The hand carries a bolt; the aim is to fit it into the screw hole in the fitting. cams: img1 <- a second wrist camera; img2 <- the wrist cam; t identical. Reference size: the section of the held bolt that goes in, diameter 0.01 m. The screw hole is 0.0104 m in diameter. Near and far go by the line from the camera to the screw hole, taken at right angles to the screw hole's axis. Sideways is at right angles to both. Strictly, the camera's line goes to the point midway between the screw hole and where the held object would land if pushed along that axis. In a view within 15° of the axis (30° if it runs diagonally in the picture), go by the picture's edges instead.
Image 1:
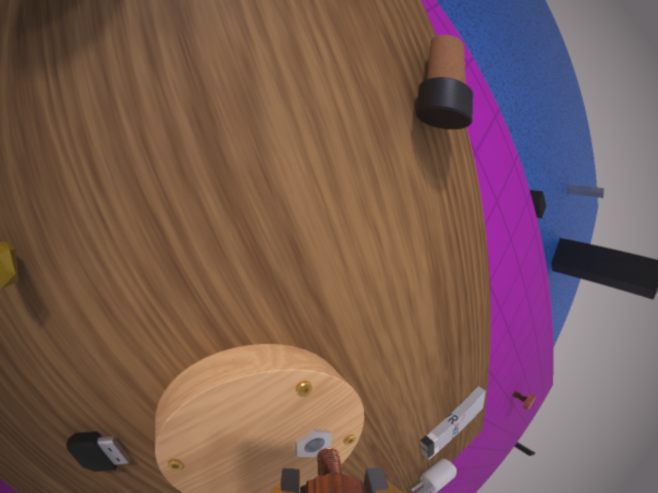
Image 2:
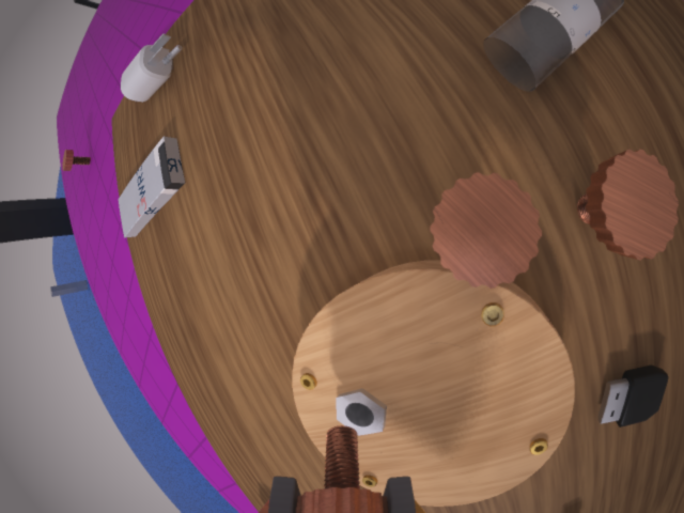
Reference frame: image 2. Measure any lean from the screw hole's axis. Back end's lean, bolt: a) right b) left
a
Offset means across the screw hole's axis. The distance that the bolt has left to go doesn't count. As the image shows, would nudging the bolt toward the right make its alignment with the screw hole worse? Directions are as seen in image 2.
No
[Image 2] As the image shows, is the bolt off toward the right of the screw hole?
No
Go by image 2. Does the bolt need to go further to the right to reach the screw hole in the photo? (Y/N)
Y
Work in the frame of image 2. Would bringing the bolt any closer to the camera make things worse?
No
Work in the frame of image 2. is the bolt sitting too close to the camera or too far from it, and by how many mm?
too far from the camera, 2.7 mm
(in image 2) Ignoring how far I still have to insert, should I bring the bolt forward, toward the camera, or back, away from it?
I should bring it forward.
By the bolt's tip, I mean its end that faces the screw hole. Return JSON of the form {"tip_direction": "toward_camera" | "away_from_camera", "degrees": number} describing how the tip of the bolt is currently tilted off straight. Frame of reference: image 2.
{"tip_direction": "toward_camera", "degrees": 2}
